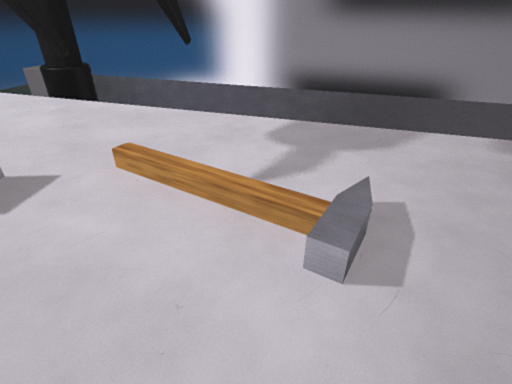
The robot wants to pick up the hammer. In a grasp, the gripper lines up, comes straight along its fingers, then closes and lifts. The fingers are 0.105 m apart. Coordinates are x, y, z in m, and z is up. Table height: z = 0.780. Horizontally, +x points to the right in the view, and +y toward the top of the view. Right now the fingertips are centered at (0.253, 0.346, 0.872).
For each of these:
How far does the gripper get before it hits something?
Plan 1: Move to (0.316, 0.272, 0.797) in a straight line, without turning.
All the way
